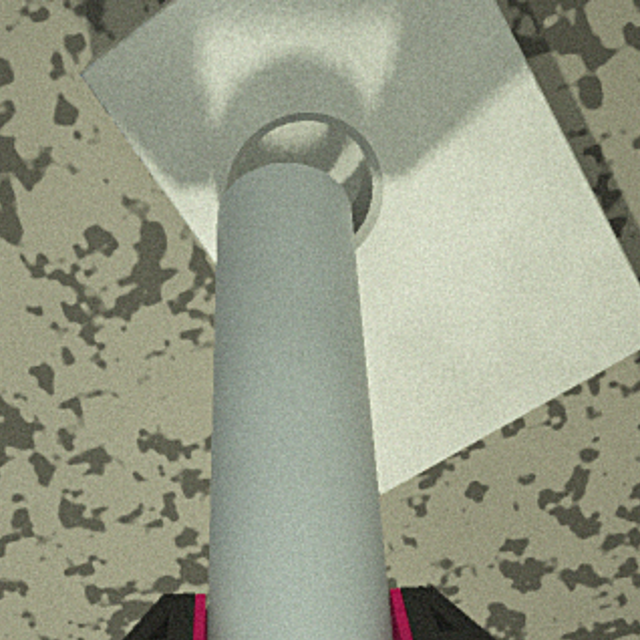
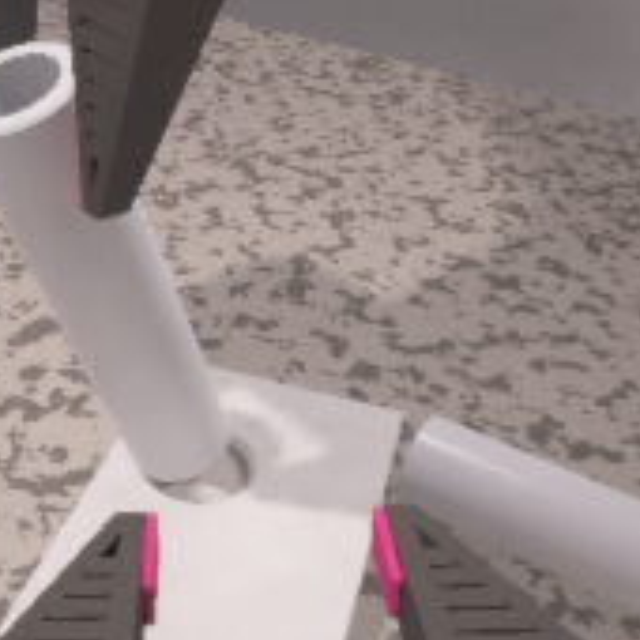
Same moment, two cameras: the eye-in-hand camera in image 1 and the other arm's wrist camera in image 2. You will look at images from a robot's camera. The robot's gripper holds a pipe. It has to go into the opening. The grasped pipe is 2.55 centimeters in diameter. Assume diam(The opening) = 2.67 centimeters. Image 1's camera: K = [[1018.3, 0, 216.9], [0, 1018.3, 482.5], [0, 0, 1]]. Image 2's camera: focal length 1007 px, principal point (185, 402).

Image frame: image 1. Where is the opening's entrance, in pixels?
(304, 194)

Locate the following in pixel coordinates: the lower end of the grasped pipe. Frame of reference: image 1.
(284, 219)

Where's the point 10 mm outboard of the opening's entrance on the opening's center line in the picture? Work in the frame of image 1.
(307, 208)

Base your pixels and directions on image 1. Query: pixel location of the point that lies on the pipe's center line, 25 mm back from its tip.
(287, 312)

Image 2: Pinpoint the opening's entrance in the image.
(198, 462)

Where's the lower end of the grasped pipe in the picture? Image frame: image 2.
(179, 438)

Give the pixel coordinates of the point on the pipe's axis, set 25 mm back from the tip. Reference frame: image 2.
(150, 375)

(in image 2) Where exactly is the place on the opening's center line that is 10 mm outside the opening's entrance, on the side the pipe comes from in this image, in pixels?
(200, 431)

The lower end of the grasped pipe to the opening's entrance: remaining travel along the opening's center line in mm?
6.3 mm

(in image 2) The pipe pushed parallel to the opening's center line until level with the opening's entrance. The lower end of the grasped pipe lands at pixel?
(178, 458)

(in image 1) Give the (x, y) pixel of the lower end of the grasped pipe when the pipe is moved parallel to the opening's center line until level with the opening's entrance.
(282, 210)

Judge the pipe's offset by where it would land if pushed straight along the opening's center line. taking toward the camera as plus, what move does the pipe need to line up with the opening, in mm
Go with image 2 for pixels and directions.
+1.2 mm

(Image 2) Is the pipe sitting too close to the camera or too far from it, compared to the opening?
Too far

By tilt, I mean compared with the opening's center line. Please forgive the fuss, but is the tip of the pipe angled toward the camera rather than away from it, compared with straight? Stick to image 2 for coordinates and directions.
No

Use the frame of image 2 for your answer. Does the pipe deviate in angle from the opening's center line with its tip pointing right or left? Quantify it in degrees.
18 degrees right

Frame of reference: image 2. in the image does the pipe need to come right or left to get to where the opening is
right

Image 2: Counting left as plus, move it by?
-5.0 mm

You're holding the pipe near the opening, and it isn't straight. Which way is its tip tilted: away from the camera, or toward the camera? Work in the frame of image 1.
toward

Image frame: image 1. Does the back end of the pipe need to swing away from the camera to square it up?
No
